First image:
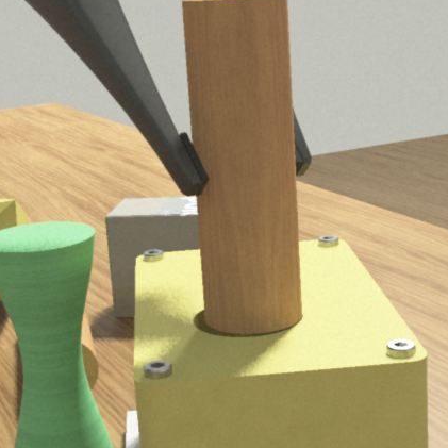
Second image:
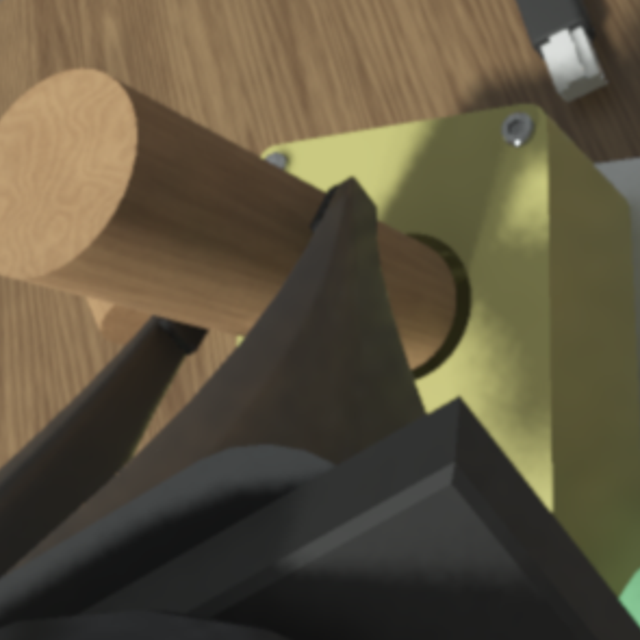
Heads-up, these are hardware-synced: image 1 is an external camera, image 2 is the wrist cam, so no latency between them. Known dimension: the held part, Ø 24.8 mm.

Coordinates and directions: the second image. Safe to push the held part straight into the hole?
Not yet. Move the held part 1.4 mm nearer to the camera. Then guide it straight in.
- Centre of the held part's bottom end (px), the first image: [253, 316]
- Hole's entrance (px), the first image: [247, 317]
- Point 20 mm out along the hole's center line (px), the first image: [243, 241]
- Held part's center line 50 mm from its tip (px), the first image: [241, 120]
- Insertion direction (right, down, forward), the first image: [0.07, 0.97, 0.25]
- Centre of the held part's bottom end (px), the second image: [395, 305]
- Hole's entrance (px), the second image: [403, 306]
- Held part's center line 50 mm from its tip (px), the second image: [220, 236]
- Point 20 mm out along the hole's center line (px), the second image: [345, 283]
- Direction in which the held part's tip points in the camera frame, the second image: [0.39, 0.33, 0.86]
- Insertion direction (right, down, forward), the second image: [0.39, 0.34, 0.86]
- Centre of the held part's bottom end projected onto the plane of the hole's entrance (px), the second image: [396, 306]
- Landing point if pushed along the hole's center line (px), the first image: [253, 317]
